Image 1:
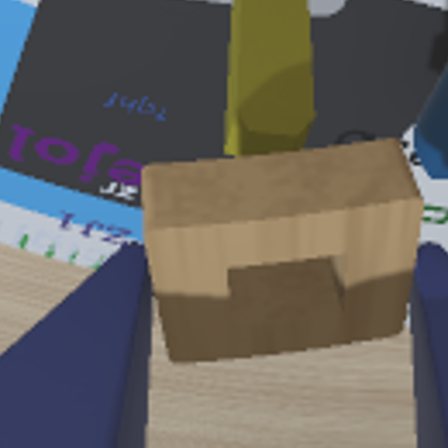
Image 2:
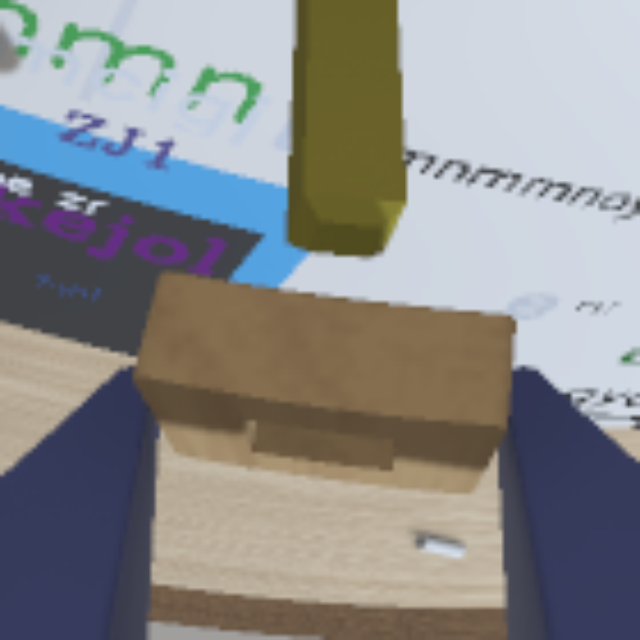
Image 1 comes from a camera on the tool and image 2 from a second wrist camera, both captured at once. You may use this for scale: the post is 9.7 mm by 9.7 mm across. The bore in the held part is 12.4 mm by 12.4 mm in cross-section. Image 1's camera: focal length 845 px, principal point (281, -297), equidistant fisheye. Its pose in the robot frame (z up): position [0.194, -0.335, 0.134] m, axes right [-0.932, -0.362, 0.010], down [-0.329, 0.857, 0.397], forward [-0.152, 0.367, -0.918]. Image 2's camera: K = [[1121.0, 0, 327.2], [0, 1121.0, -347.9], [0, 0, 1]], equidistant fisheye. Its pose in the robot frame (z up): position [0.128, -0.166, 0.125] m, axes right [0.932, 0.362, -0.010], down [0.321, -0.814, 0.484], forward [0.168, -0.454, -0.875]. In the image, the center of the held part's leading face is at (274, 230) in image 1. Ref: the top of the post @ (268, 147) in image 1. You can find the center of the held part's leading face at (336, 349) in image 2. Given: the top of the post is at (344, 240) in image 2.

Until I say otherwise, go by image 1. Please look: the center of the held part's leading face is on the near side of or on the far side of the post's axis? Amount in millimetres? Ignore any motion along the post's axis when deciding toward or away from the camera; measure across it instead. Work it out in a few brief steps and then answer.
Image 1: leading end at (274, 230), post at (268, 147)
Image 2: leading end at (336, 349), post at (344, 240)
Let g be the gap along the axis, d the offset away from image 1's camera, and s the offset to the right in image 1
s ≈ 0.7 mm
In image 1 it looks 10.1 mm out along the axis: 0.8 g + 0.6 d = 10.1
In image 2 it looks 10.0 mm out along the axis: 0.86 g - 0.51 d - 0.01 s = 10.0
Solving: g = 12.1 mm, d = 0.7 mm
Final answer: 0.7 mm to the far side

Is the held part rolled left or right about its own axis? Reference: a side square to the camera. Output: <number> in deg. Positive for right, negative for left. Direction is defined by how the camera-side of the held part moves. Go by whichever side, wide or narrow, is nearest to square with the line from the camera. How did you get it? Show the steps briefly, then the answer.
Across its leading end, its midline runs from (153, 241) to (392, 213)
Square to the camera, that would run from (155, 248) to (393, 206)
So it's rolled about 6° right
Final answer: +6

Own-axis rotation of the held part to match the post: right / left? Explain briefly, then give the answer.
Across its leading end, its midline runs from (153, 241) to (392, 213)
Matched to the post, that would run from (153, 227) to (389, 227)
So it's rolled about 11° left
Final answer: Right

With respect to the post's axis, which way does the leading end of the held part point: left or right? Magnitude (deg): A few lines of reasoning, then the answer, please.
Leading end at (274, 230)
10 mm back along its center line: (288, 298)
If it were straight, that would be at (275, 304)
The difference has a component of 13.3 px right
At about 9.4 px/mm, that's 13.3 / 9.4 = 1.4 mm
Its tail end leans asin(1.4 / 10) = 8° that way, so its leading end points left
Final answer: 8 degrees left

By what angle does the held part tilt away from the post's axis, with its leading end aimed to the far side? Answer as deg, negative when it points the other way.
+7

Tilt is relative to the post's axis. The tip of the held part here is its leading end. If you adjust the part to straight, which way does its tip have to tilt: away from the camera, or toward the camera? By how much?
Toward the camera, 7 degrees
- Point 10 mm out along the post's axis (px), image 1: (268, 212)
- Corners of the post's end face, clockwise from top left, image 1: (248, 130), (296, 136), (287, 162), (241, 157)
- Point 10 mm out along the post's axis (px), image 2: (344, 332)
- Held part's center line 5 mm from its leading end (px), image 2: (327, 401)
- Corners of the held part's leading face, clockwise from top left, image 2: (157, 266), (518, 313), (481, 406), (196, 369)
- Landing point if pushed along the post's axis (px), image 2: (337, 236)
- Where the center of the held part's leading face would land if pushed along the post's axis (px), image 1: (274, 150)

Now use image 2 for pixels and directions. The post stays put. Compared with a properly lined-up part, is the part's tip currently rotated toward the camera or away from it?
The tip is rotated 7° toward the camera.
